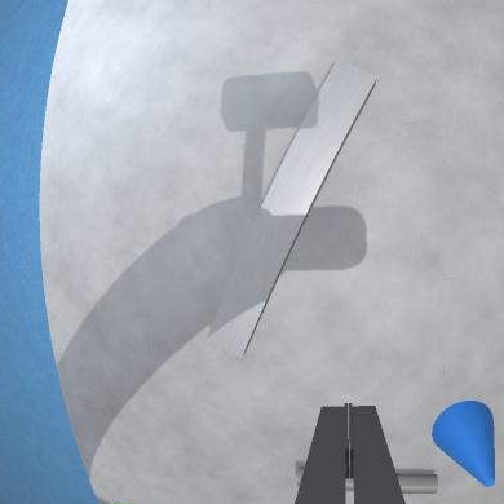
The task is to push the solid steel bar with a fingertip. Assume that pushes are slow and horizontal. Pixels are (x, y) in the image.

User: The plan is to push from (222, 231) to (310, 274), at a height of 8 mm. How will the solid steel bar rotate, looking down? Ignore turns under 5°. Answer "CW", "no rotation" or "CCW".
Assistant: CCW
